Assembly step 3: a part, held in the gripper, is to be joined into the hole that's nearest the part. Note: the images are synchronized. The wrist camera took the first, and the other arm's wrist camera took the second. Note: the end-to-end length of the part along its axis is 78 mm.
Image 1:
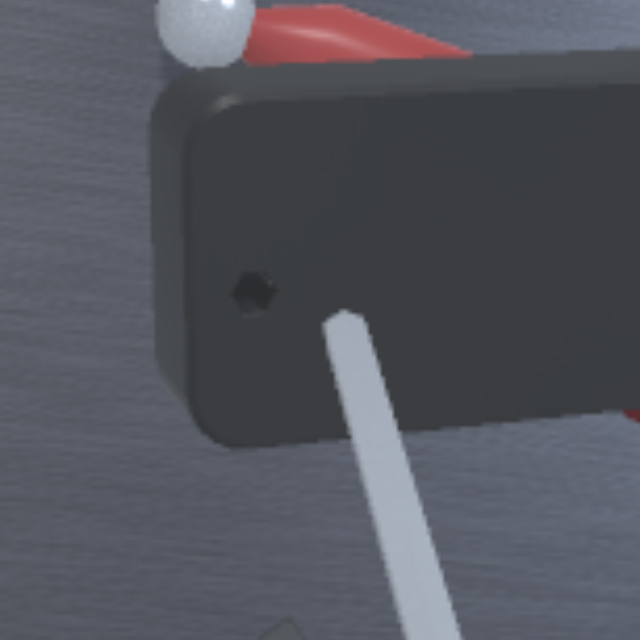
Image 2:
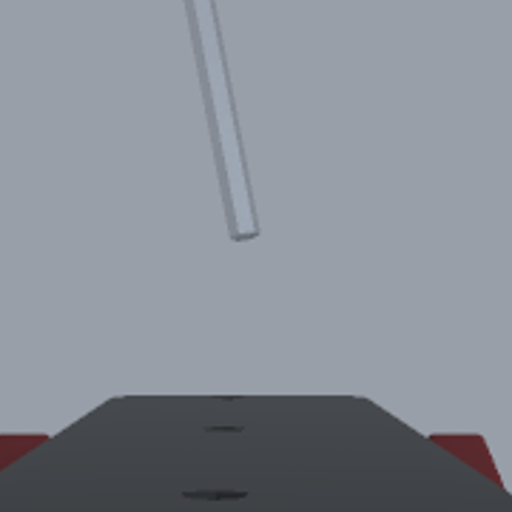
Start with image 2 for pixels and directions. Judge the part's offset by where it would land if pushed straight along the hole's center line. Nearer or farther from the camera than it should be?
nearer
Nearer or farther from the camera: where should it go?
farther
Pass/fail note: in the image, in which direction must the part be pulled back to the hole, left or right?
Left
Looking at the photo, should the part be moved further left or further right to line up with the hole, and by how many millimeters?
Further left, 2.6 mm
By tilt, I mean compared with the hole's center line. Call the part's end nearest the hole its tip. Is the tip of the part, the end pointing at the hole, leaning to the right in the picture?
Yes
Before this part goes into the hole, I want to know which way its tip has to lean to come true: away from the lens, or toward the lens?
Away from the lens
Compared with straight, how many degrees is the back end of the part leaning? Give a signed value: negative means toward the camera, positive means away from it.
+10.4°
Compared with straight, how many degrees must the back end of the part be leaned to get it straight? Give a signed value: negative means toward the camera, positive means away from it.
-10.4°
